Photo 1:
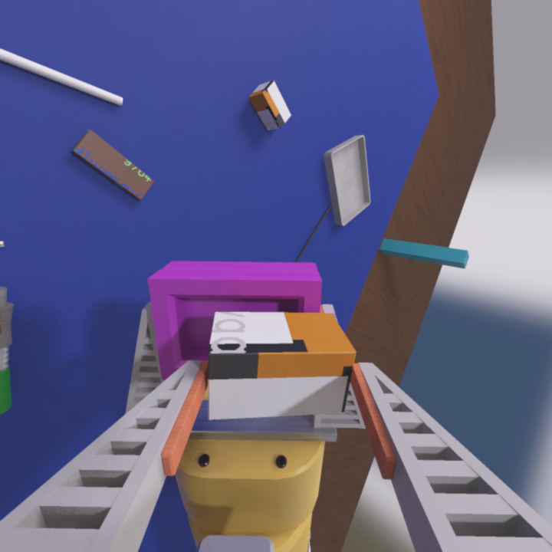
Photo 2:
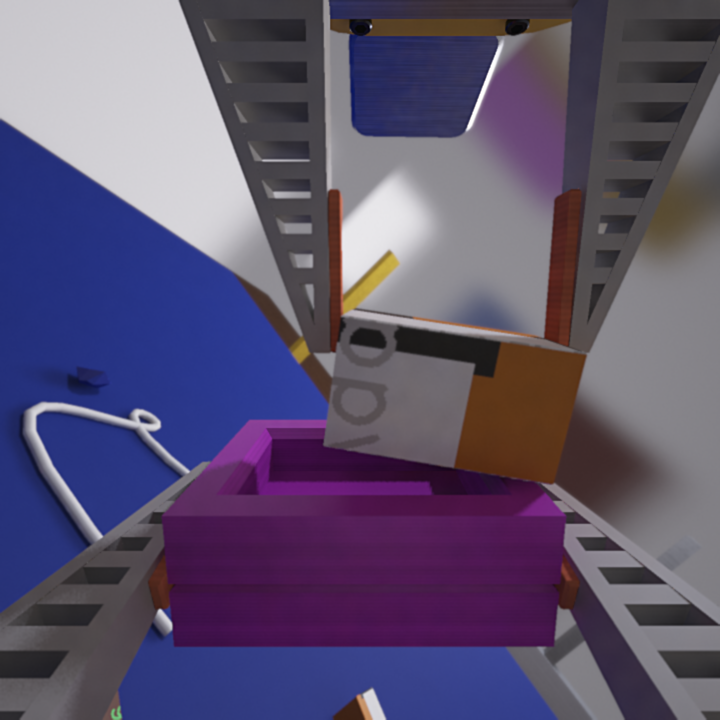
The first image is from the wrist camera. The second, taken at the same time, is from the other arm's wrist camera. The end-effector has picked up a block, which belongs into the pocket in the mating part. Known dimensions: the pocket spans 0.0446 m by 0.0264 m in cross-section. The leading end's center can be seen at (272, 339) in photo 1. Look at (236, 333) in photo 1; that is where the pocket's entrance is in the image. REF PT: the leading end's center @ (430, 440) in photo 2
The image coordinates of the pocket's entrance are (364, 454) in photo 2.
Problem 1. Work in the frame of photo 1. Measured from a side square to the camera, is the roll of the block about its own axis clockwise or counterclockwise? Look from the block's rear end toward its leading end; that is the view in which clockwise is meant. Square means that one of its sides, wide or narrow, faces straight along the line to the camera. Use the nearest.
Clockwise
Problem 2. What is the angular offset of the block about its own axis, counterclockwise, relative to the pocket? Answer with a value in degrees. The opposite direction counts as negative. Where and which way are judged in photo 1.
-4
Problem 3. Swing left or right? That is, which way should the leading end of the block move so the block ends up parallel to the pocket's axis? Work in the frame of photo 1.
Right
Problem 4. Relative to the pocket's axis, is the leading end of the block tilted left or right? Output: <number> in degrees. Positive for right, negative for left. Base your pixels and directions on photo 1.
-8
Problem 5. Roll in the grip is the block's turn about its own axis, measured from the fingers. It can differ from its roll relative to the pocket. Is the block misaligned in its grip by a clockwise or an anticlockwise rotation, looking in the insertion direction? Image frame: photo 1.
Clockwise
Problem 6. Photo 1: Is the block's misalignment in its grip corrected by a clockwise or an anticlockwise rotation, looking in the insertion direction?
Anticlockwise
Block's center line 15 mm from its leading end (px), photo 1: (278, 366)
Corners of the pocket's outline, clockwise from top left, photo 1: (172, 299), (298, 301), (296, 365), (179, 363)
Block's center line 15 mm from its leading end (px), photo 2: (443, 369)
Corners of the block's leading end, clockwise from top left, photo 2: (340, 407), (512, 435), (552, 486), (323, 447)
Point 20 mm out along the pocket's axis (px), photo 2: (364, 358)
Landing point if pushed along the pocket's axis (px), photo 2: (429, 455)
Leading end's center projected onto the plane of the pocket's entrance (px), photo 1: (273, 334)
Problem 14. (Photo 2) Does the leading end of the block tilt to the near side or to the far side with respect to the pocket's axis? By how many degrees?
1° to the far side
